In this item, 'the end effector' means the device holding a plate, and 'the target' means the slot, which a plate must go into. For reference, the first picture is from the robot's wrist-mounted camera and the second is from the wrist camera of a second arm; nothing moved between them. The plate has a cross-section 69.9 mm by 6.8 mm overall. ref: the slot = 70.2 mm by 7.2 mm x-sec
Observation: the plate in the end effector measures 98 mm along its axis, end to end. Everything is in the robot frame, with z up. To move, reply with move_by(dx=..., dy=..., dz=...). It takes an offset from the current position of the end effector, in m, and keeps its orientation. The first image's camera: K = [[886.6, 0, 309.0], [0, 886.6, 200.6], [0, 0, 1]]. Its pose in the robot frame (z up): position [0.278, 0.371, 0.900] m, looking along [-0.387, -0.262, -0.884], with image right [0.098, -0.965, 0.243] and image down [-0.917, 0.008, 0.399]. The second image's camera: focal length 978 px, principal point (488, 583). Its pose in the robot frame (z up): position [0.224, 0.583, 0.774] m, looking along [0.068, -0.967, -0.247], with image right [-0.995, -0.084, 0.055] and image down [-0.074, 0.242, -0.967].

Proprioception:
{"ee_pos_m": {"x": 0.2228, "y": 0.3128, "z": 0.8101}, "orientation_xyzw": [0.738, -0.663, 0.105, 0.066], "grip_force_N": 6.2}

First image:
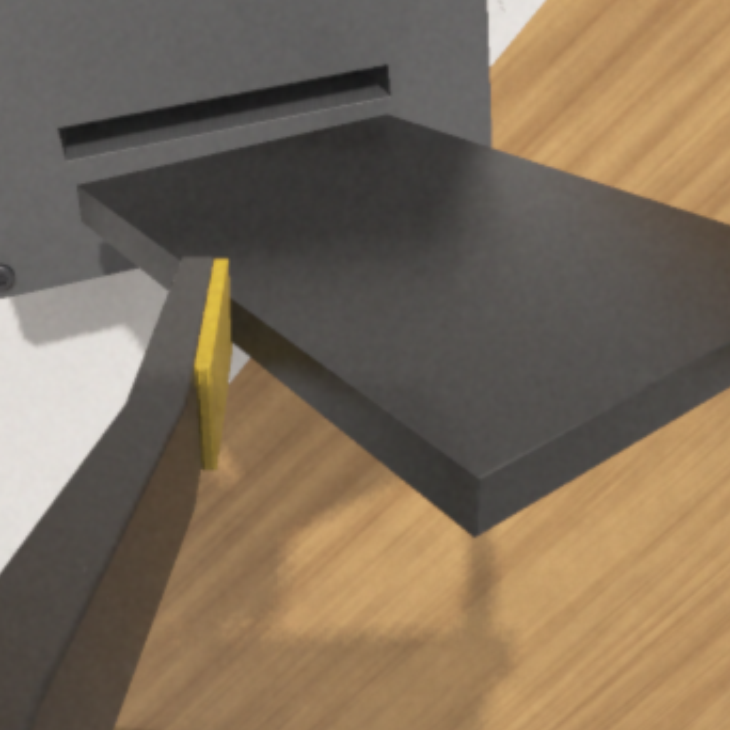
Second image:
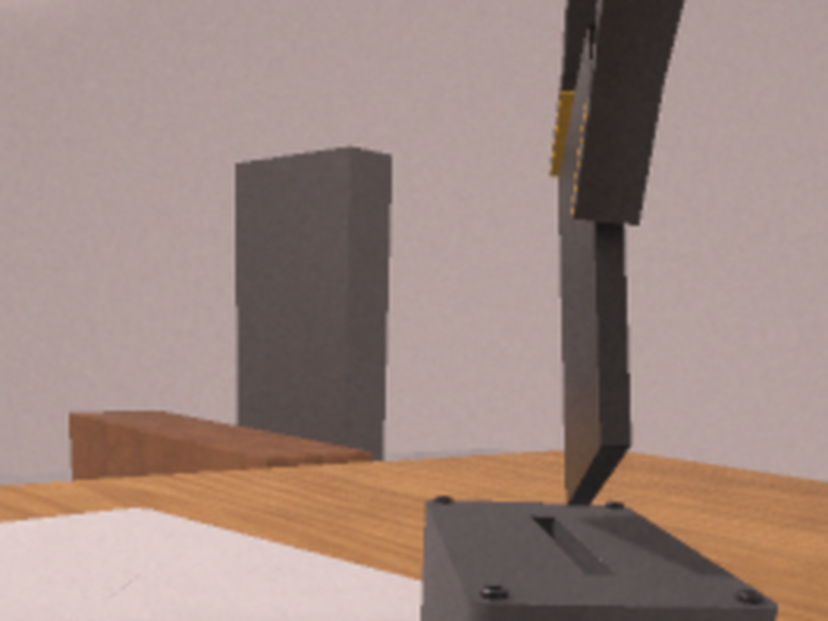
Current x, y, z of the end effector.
{"x": 0.2228, "y": 0.3128, "z": 0.8101}

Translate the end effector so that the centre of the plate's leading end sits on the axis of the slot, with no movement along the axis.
move_by(dx=0.0052, dy=0.0012, dz=0.0000)
